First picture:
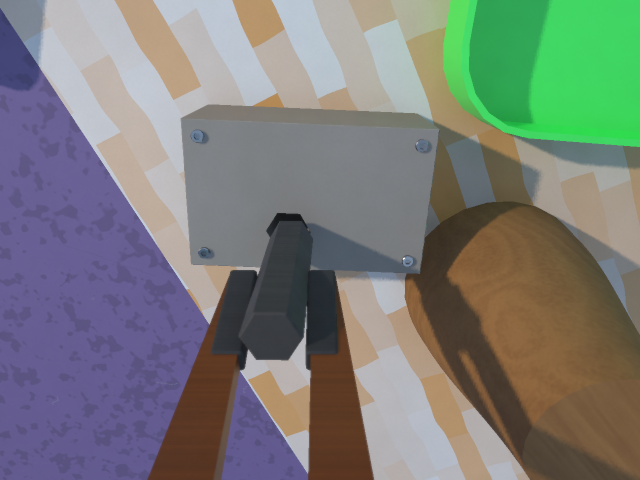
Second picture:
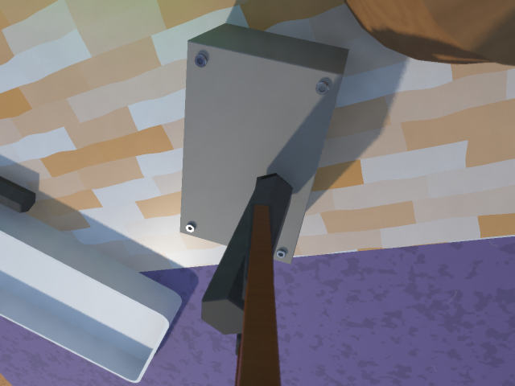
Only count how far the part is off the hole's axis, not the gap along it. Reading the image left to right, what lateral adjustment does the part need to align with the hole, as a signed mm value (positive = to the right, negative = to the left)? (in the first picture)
-1.5 mm
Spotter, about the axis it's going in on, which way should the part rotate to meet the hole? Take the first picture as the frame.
Clockwise
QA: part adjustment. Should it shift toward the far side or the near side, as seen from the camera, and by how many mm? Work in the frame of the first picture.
Near side, 1.2 mm
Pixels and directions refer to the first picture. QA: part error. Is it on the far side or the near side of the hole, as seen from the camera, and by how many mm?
Far side, 1.2 mm
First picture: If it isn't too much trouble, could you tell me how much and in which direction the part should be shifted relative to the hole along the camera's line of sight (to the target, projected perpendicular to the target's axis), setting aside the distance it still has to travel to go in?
1.2 mm toward the camera
